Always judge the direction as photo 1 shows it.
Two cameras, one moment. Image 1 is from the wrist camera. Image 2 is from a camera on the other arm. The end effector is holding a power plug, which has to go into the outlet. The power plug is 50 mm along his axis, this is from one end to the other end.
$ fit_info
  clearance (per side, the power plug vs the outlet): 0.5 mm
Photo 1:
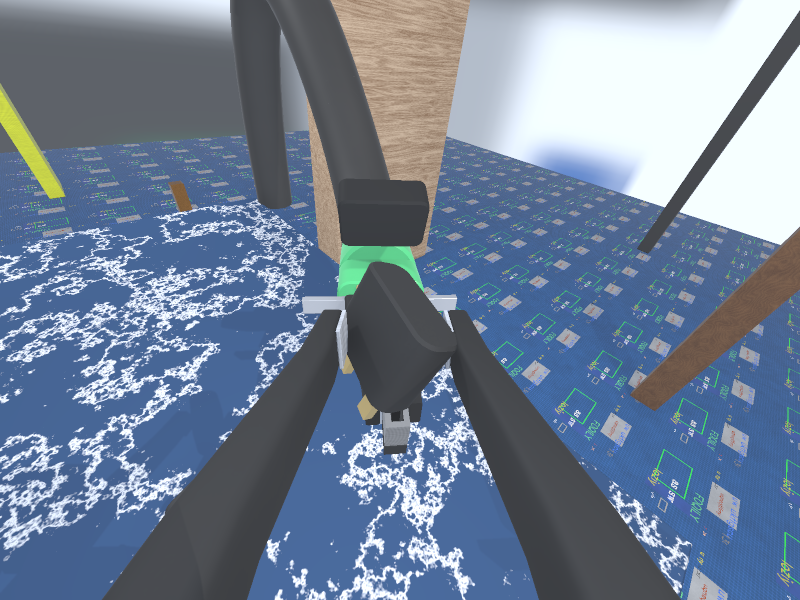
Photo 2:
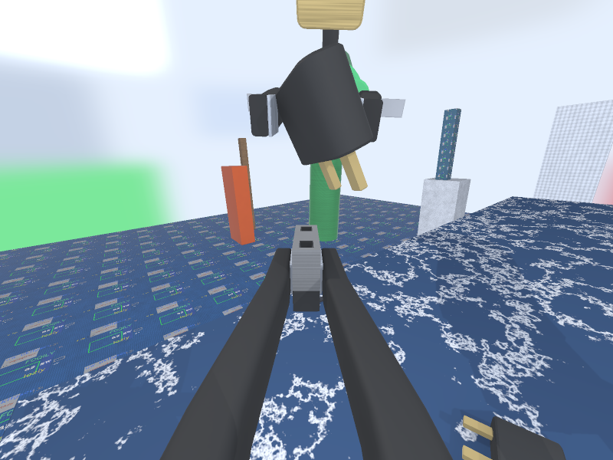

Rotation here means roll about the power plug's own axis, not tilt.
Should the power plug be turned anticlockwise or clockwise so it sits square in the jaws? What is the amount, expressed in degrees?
Clockwise, 30 deg
